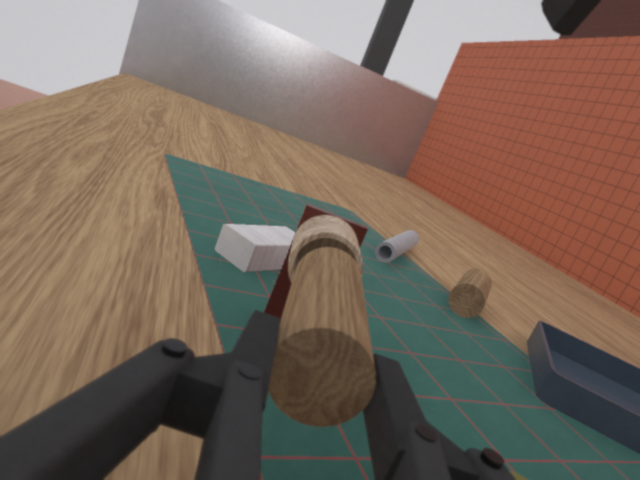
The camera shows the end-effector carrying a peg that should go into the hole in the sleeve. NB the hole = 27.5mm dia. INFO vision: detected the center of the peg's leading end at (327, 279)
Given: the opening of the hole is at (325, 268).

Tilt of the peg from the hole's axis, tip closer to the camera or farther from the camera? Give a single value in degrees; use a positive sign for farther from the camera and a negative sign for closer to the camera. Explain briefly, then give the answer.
If it were straight, the peg would be seen about 21° from end-on
It's seen about 19° from end-on
Its back end leans 21 - 19 = 2° closer to the camera, so its tip points farther from the camera
Final answer: 2
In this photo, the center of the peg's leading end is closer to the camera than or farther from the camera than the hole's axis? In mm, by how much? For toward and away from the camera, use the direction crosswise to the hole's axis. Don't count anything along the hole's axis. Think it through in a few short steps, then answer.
Tip at (327, 279), hole at (325, 268)
Gap along the axis ≈ 12.4 mm
Pushed straight in, it lands at (327, 269)
Its miss has a component of 0.9 px farther from the camera
Scale that way ≈ 2.2 px/mm
Offset = 0.9 / 2.2 = 0.4 mm
Final answer: Farther, 0.4 mm
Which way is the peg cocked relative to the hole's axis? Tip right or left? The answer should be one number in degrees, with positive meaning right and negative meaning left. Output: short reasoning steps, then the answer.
Tip at (327, 279)
50 mm back along its center line: (323, 332)
If it were straight, that would be at (329, 338)
The difference has a component of 5.5 px left
At about 3.31 px/mm, that's 5.5 / 3.31 = 1.7 mm
Its back end leans asin(1.7 / 50) = 2° that way, so its tip points right
Final answer: 2
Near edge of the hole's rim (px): (324, 237)
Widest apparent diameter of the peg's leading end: 67 px
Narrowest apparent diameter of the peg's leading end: 63 px
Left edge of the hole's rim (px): (293, 269)
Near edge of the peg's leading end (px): (327, 247)
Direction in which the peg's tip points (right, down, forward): [0.04, -0.23, 0.97]
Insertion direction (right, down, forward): [0.00, -0.26, 0.96]
